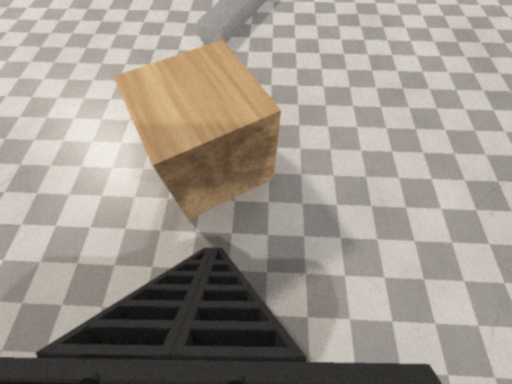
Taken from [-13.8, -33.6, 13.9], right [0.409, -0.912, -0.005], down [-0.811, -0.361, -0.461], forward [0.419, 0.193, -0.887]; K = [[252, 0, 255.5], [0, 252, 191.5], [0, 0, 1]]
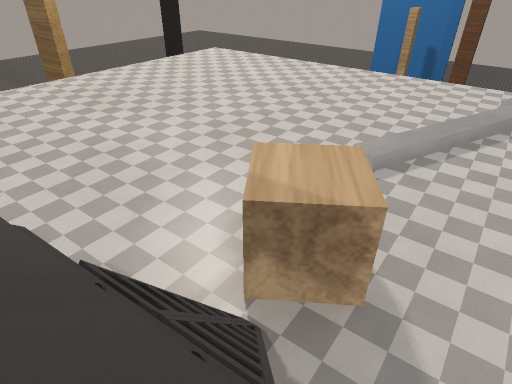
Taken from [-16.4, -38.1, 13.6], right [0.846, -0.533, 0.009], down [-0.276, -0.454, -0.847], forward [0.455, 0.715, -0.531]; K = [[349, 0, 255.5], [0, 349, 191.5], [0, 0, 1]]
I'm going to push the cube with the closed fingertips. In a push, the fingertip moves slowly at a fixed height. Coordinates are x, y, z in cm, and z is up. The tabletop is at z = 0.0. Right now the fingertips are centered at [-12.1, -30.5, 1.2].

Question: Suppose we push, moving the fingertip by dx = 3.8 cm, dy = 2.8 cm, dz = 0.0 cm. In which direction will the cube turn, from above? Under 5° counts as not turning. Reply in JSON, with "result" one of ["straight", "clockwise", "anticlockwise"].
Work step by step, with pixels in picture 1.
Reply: The push goes from [213, 259] to [202, 178].
In picture 1, it goes mostly up.
The center of mass is at [204, 134]. Projected to the push's height, it's at [209, 152].
The push's line passes left of the center of mass.
Pushing up, left of the center of mass, turns it clockwise.
Answer: {"result": "clockwise"}

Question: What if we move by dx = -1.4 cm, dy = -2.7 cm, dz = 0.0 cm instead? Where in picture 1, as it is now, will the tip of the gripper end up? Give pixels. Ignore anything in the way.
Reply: [250, 312]

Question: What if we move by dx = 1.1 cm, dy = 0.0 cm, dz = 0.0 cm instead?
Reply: [224, 239]

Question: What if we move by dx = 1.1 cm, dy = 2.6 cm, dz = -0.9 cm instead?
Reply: [185, 226]

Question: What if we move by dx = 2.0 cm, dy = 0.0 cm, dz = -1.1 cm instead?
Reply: [233, 230]

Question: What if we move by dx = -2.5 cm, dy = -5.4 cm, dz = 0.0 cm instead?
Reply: [300, 370]
